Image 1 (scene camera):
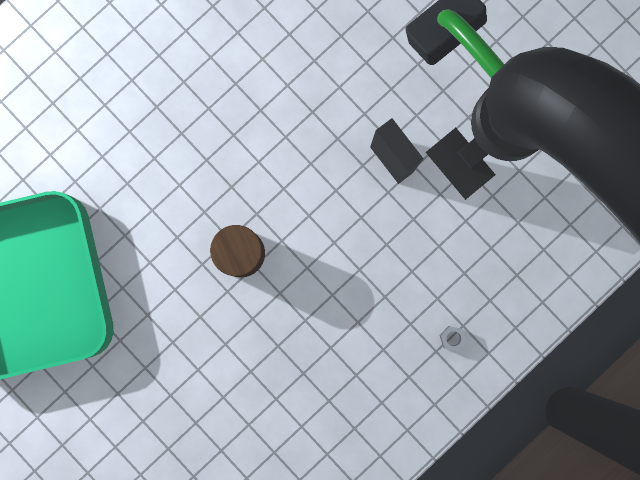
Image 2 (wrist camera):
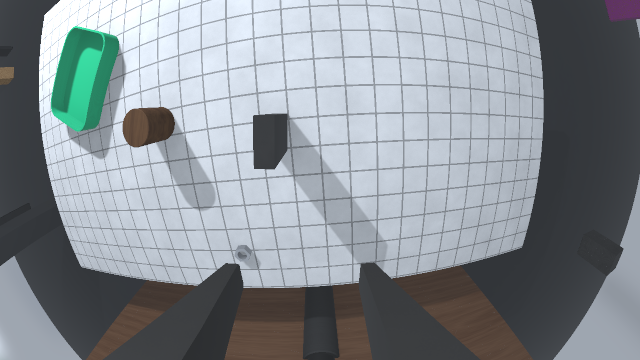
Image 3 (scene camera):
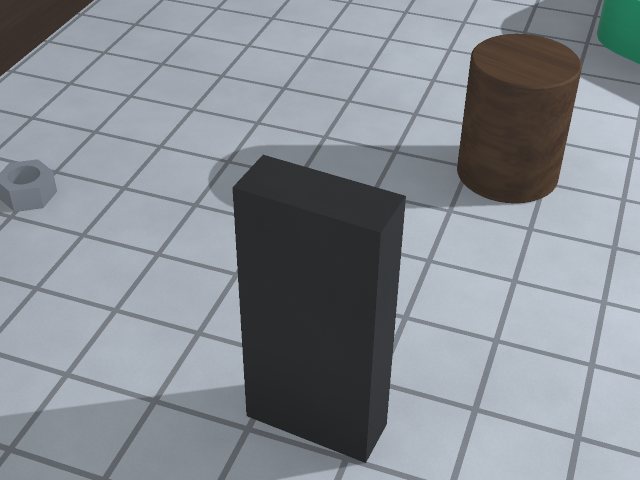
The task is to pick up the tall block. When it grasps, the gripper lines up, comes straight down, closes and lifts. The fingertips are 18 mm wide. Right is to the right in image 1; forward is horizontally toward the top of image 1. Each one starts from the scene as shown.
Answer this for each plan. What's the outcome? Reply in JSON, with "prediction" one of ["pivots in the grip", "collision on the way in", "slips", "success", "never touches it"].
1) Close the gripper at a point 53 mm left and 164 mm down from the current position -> {"prediction": "success"}
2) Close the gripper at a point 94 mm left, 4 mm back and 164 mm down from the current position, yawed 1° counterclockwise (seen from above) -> {"prediction": "collision on the way in"}
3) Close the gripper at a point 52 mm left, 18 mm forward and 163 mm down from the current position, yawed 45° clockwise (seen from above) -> {"prediction": "collision on the way in"}
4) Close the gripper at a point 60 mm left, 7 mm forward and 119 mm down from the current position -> {"prediction": "never touches it"}
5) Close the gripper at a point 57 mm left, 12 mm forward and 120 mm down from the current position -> {"prediction": "never touches it"}
